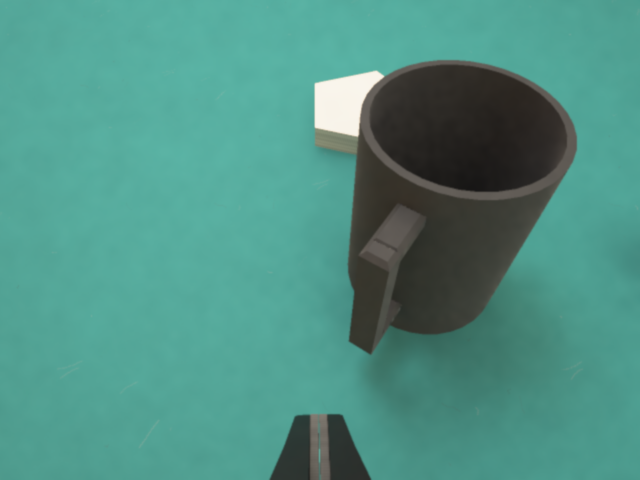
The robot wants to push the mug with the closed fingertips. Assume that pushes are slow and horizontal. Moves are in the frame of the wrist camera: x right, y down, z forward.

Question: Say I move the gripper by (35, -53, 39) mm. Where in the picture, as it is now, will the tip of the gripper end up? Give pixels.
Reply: (409, 239)

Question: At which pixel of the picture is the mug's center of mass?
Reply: (429, 226)

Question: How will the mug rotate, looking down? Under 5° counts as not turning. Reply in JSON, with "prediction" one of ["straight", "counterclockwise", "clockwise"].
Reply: {"prediction": "straight"}
